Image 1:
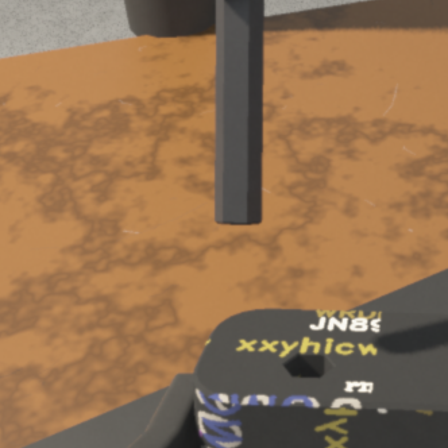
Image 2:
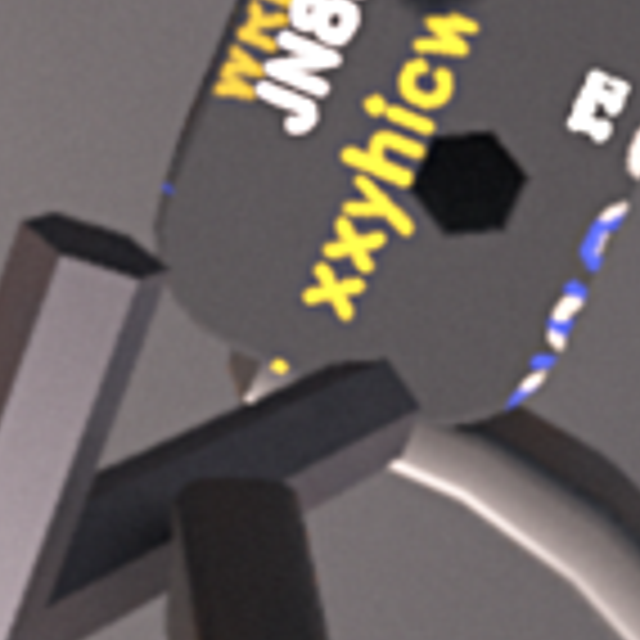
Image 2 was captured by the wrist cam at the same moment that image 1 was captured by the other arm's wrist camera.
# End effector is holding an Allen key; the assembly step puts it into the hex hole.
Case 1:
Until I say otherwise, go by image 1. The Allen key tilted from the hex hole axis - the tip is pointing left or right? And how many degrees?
left, 3 degrees
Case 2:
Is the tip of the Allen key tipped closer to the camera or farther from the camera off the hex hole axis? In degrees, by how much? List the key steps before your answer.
If it were straight, the Allen key would be seen about 67° from end-on
It's seen about 87° from end-on
Its back end leans 87 - 67 = 20° farther from the camera, so its tip points closer to the camera
Answer: closer, 20 degrees
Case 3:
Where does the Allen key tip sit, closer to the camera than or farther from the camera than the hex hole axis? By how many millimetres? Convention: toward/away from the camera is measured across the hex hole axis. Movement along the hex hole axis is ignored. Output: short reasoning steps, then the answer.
Image 1: tip at (238, 224), hex hole at (309, 364)
Image 2: tip at (369, 409), hex hole at (468, 182)
Let g be the gap along the axis, d the offset away from image 1's camera, and s the offset to the right in image 1
s ≈ -9.4 mm
In image 1 it looks 20.5 mm out along the axis: 0.85 g + 0.52 d + 0.02 s = 20.5
In image 2 it looks -6.6 mm across the axis (right is positive): -0.96 d + 0.27 s = -6.6
Solving: g = 21.8 mm, d = 4.2 mm
Answer: farther, 4.2 mm
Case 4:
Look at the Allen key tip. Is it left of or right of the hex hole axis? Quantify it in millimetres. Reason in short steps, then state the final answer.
Tip at (238, 224), hex hole at (309, 364)
Gap along the axis ≈ 21.7 mm
Pushed straight in, it lands at (246, 354)
Its miss has a component of 62.5 px left
Scale that way ≈ 6.63 px/mm
Offset = 62.5 / 6.63 = 9.4 mm
Answer: left, 9.4 mm
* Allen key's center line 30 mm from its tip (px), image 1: (240, 13)
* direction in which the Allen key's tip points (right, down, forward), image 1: [-0.02, 1.00, 0.05]
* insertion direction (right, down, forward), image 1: [-0.02, 0.92, 0.40]
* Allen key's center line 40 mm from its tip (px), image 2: (80, 557)
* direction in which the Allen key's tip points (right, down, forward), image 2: [0.50, -0.03, 0.86]
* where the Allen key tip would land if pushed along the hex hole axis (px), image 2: (374, 301)
